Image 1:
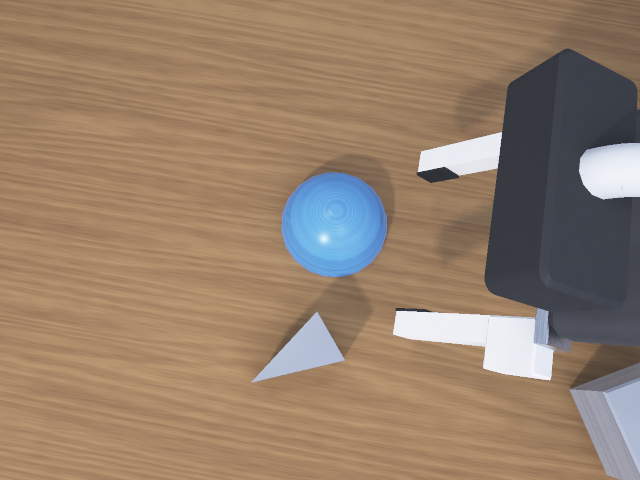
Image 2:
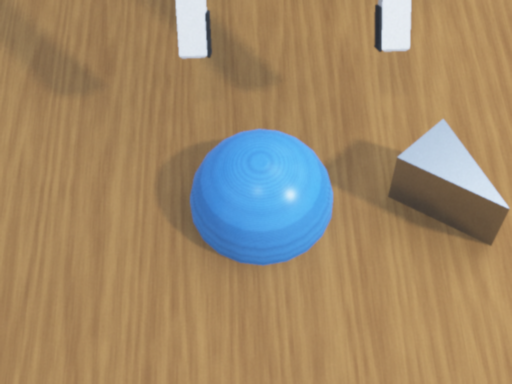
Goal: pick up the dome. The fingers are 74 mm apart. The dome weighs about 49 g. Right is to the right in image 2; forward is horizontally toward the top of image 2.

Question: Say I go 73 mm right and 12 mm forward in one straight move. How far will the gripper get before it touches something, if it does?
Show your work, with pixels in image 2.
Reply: Path of the gripper's tip: [293, 52] to [454, 30]
Height above the table: 54 mm to 54 mm
Nothing is in the way.
Answer: All the way
